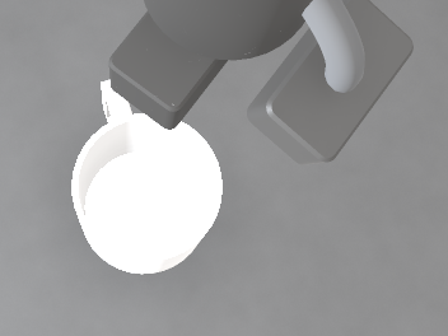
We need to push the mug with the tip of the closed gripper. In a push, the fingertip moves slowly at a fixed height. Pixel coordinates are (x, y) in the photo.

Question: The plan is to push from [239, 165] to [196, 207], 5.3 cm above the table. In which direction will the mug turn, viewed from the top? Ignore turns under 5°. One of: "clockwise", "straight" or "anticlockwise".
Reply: clockwise
